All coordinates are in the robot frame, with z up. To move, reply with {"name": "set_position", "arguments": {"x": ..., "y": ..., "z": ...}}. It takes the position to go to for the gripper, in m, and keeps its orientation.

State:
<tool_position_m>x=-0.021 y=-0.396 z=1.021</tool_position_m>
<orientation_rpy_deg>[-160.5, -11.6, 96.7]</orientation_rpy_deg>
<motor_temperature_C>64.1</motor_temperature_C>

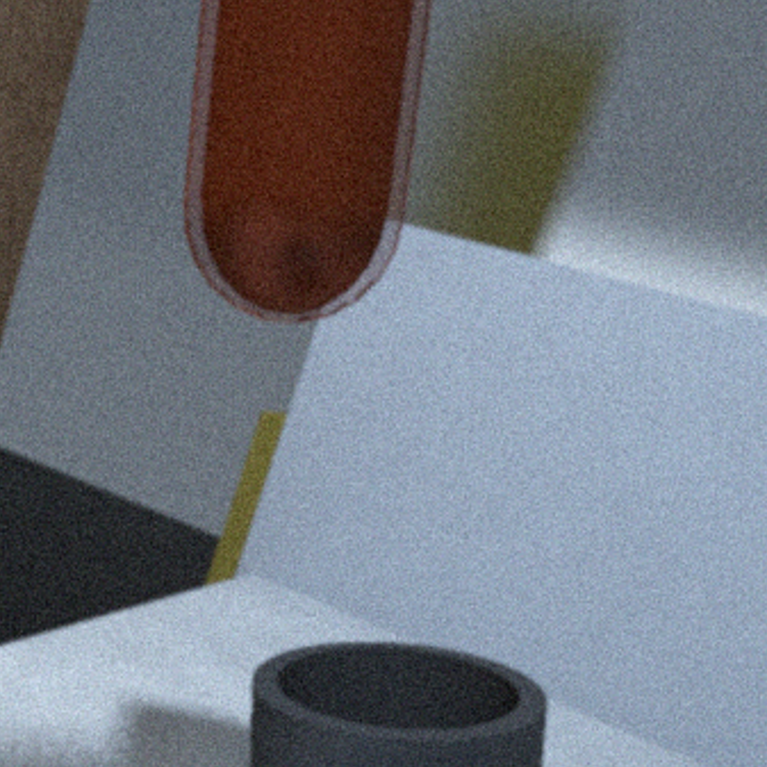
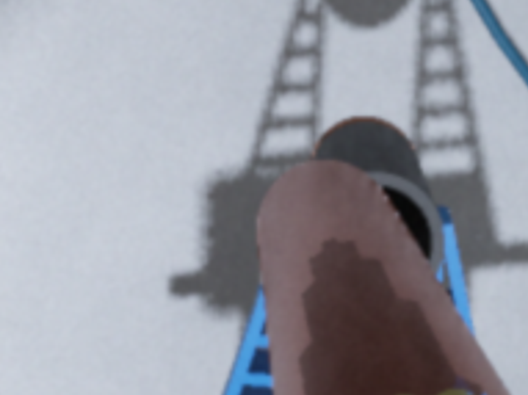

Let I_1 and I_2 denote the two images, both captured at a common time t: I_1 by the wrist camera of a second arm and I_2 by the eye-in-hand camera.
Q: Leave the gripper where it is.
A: {"name": "set_position", "arguments": {"x": -0.021, "y": -0.396, "z": 1.021}}

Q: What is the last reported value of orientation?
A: [-160.5, -11.6, 96.7]
